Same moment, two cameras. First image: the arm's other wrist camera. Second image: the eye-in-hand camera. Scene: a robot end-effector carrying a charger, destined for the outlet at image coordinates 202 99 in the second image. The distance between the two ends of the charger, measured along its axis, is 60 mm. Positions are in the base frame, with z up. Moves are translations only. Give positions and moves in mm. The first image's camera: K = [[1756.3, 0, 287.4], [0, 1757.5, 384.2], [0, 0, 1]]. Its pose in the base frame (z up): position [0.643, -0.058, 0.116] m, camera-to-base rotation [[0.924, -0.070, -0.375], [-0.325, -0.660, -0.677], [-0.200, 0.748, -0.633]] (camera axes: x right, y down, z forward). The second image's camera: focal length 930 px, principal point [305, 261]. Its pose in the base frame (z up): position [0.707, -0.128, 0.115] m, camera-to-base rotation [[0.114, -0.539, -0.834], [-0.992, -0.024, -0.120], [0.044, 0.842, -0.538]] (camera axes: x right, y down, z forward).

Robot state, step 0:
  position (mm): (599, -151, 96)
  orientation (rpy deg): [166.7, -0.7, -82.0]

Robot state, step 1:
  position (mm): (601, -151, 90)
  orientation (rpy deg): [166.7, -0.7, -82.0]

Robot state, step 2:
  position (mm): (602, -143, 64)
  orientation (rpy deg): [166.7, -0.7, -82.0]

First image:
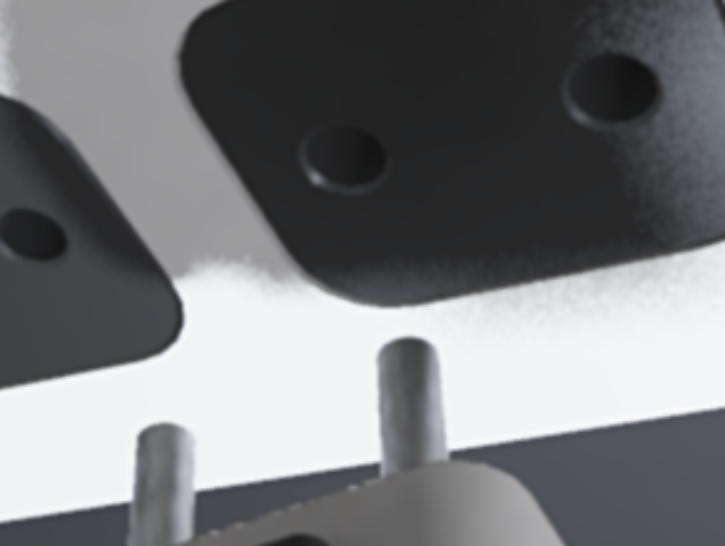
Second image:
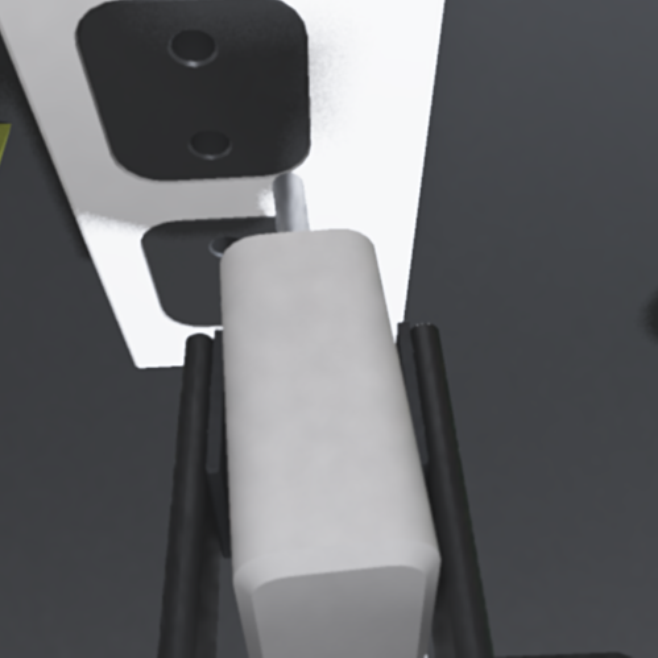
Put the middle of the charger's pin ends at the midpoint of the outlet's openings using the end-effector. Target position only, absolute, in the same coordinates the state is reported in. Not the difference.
(618, -130, 54)

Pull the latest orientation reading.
[166.7, -0.7, -82.0]

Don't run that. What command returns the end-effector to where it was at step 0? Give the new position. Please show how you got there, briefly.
Now at (602, -143, 64)
Move by (-3, -8, 32)
x: 602 - 3 = 599
y: -143 - 8 = -151
z: 64 + 32 = 96
=> (599, -151, 96)
